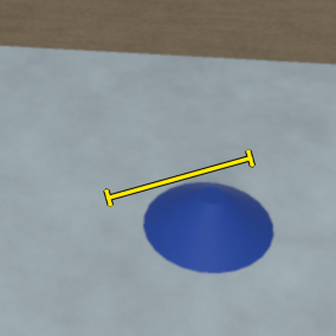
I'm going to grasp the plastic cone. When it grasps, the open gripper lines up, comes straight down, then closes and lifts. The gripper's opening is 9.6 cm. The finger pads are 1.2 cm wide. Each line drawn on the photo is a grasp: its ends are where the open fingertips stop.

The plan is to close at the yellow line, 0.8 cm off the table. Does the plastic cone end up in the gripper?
No.
